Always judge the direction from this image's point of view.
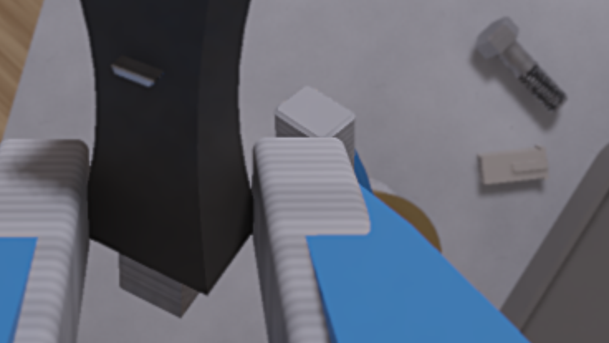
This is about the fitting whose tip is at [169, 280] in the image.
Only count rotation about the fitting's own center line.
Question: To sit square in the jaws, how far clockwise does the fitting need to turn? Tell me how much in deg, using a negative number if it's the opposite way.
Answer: -32

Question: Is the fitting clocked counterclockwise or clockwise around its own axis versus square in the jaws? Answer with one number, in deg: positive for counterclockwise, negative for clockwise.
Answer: -32

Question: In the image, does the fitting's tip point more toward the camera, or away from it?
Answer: Away
